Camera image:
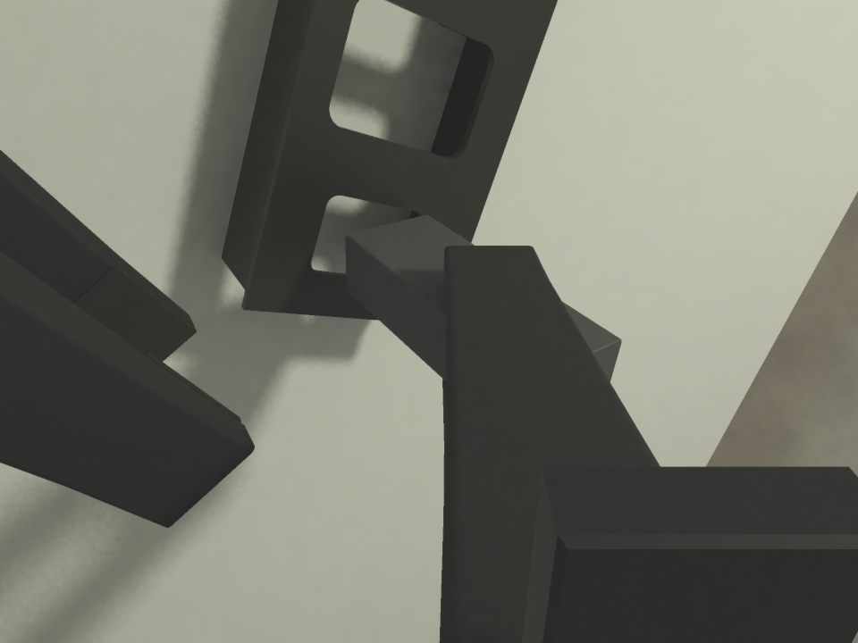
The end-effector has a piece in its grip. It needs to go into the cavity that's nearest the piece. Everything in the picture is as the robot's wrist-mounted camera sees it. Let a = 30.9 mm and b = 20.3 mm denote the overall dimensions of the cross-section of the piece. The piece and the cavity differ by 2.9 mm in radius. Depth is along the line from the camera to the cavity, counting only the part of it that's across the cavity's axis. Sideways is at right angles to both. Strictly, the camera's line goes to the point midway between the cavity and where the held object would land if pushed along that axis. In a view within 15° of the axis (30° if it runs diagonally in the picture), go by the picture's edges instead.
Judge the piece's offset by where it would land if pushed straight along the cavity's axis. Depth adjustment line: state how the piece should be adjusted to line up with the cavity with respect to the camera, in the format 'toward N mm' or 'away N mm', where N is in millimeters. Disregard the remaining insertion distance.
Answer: toward 2.0 mm

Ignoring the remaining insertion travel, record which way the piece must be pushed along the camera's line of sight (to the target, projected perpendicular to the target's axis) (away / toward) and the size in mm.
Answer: Toward, 2.0 mm

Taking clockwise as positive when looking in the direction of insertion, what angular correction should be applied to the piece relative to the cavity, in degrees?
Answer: 20°

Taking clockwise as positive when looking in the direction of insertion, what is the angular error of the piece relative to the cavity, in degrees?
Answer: -20°

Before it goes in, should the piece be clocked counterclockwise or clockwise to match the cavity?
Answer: clockwise

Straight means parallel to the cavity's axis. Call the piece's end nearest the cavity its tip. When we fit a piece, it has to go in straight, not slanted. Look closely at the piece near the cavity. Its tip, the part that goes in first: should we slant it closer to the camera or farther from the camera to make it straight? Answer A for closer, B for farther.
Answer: B

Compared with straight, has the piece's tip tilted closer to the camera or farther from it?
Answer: Closer to the camera.

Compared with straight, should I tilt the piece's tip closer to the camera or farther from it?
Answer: Farther from the camera.
